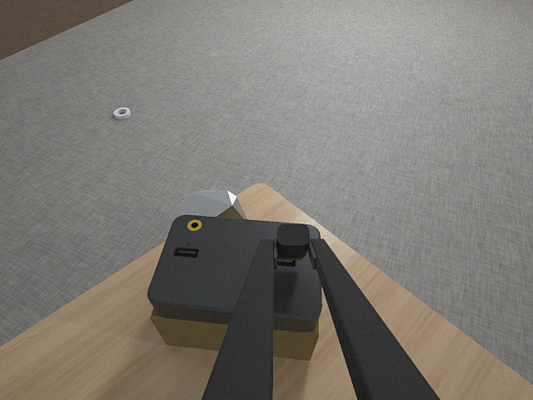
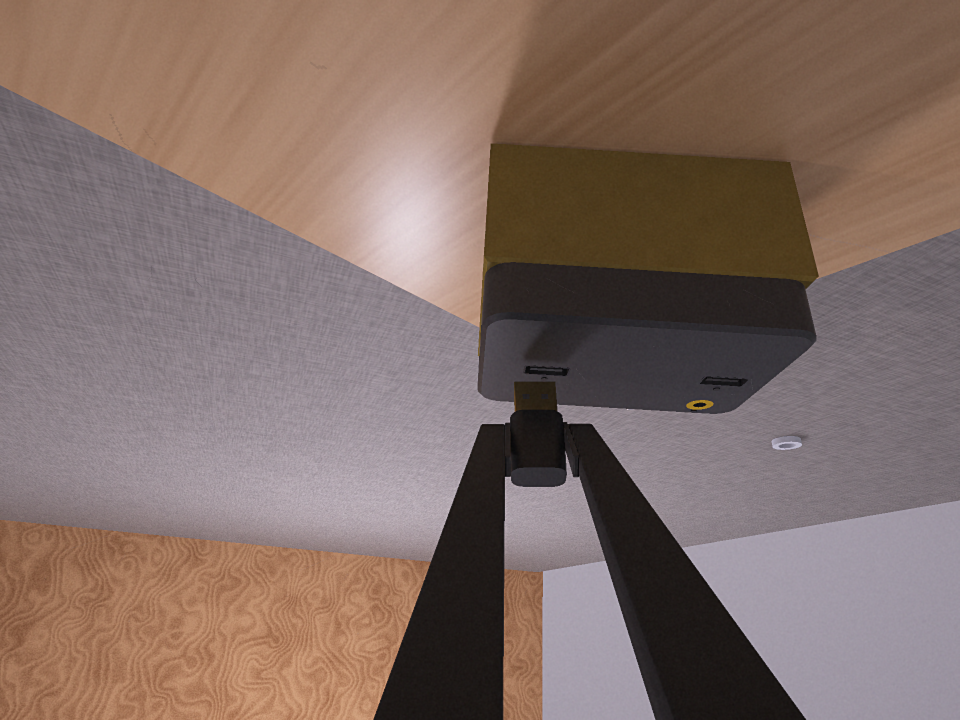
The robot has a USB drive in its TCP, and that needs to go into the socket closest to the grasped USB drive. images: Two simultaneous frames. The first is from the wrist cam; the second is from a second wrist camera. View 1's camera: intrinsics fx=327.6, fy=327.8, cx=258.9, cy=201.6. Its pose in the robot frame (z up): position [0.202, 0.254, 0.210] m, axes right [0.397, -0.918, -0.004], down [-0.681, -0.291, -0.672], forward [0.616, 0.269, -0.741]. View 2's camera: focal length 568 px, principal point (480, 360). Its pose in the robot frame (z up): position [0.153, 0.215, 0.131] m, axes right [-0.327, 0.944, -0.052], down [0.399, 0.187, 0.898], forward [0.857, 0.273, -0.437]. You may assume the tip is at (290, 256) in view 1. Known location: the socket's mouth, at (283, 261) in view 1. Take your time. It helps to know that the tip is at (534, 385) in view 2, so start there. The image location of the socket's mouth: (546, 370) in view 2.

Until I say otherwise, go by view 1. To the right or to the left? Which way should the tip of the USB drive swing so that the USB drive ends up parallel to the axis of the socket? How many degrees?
0°

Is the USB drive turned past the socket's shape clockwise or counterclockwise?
counterclockwise

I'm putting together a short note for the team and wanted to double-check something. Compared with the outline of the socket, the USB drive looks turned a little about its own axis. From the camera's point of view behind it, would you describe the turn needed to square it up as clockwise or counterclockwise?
Clockwise

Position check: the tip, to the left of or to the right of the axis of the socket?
right

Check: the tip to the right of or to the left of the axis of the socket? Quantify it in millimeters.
right, 3.6 mm

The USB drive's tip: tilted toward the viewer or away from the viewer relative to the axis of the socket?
away

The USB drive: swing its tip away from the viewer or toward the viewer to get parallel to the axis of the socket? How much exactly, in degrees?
toward, 14°
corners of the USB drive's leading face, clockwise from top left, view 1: (279, 252), (302, 252), (302, 260), (279, 260)
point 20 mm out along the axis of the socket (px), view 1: (285, 239)
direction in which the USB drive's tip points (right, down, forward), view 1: [0.05, 0.47, 0.88]
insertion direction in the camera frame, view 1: [0.00, 0.67, 0.74]
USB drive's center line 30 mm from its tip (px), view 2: (538, 476)
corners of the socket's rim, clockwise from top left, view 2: (526, 365), (569, 368), (566, 375), (524, 373)
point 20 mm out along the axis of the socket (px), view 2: (546, 435)
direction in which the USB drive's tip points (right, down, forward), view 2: [0.03, -0.76, 0.65]
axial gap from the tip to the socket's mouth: 5.0 mm
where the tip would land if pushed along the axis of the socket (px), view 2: (534, 370)
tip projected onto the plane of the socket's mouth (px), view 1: (290, 261)

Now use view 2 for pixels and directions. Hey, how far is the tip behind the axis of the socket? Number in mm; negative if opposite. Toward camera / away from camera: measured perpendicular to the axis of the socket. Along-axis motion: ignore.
-0.5

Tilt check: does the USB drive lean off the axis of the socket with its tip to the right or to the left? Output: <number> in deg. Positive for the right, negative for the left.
-3

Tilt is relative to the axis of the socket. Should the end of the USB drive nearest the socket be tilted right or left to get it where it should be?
right
